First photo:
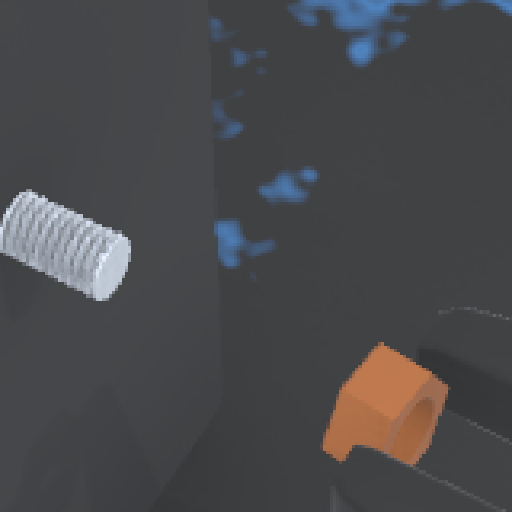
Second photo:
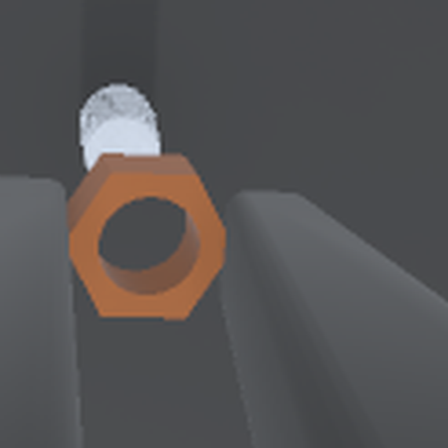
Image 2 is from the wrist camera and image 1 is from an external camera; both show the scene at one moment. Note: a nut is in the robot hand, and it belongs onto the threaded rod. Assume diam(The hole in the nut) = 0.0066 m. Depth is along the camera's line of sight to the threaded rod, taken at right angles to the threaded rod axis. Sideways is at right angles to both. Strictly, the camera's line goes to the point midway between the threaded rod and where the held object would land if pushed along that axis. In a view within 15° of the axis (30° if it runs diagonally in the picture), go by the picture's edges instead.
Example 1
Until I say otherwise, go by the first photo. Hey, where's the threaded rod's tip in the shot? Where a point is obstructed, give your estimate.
[113, 269]
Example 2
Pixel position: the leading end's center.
[358, 401]
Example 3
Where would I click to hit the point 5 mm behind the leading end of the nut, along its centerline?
[410, 433]
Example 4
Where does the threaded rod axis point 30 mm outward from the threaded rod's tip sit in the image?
[432, 426]
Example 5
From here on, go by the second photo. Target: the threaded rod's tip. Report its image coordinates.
[122, 153]
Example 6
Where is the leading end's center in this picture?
[137, 223]
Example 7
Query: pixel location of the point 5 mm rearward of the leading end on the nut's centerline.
[148, 245]
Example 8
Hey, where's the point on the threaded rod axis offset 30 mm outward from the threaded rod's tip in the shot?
[139, 274]
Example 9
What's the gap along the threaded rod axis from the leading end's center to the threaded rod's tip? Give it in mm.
23.4 mm
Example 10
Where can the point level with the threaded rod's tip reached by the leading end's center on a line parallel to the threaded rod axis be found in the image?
[123, 134]
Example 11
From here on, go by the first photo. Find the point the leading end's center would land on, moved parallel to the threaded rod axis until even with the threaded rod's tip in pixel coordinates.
[114, 280]
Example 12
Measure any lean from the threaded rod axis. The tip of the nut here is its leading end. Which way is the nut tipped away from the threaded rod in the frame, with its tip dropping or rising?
rising
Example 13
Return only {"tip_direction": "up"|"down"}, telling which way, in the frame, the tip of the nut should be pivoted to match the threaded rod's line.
{"tip_direction": "down"}
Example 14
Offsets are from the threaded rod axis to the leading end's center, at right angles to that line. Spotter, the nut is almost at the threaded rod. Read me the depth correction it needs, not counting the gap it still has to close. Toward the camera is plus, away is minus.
+1.2 mm
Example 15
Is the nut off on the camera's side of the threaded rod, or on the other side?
the other side
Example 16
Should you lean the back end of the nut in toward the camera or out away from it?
away
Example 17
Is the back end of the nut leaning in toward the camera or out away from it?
toward
